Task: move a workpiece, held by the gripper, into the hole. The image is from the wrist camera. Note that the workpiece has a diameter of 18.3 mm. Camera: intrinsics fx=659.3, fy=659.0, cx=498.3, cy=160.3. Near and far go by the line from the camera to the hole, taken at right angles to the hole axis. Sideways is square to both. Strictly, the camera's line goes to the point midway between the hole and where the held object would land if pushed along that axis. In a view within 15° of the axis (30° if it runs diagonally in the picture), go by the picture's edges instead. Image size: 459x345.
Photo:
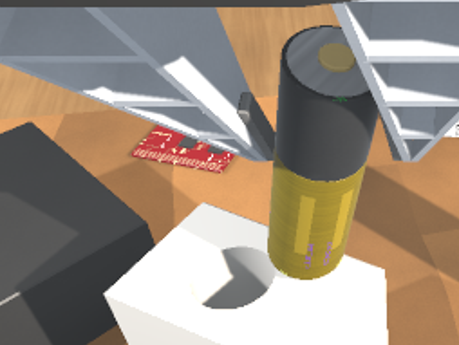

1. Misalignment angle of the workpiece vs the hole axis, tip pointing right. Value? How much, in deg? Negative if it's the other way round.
-7
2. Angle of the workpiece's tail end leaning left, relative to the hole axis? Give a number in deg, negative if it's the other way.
-7
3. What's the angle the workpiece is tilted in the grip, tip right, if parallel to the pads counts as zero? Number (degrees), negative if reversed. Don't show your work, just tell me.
-17
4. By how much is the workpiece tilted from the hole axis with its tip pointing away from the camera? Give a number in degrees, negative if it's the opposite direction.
14
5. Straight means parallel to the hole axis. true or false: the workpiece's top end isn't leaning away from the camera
true
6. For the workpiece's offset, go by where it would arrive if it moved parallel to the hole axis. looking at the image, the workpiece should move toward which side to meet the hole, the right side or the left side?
the left side
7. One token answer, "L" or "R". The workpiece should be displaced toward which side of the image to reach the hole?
L
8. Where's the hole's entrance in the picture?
(233, 276)
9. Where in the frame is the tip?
(306, 247)
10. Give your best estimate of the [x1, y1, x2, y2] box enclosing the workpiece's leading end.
[267, 215, 344, 280]
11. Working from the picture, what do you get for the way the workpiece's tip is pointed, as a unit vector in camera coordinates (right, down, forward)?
[-0.30, 0.60, 0.75]
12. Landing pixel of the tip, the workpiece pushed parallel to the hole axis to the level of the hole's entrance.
(308, 260)
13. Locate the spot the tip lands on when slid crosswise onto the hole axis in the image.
(229, 263)
